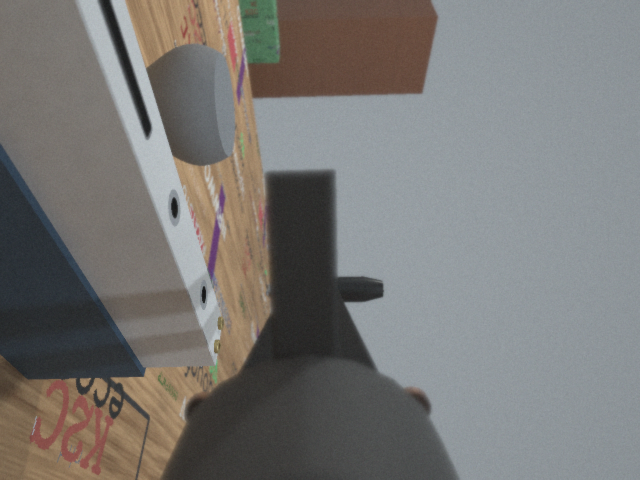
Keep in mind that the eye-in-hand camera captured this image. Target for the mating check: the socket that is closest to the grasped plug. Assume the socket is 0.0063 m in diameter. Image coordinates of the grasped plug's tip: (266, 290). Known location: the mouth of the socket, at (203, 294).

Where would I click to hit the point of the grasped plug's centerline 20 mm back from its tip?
(320, 289)
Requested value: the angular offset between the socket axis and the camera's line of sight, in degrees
76
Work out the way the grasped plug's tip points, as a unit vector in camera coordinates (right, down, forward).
[-1.00, 0.02, 0.00]
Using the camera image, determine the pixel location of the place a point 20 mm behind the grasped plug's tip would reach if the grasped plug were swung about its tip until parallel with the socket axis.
(320, 289)
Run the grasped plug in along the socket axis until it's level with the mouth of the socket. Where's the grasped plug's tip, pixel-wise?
(206, 292)
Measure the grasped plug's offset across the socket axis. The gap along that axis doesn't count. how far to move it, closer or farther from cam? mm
closer, 3.3 mm
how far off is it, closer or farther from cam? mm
farther, 3.3 mm
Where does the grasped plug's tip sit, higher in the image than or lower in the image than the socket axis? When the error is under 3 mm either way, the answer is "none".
none
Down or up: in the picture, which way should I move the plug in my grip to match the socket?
down
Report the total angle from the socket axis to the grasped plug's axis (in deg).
0
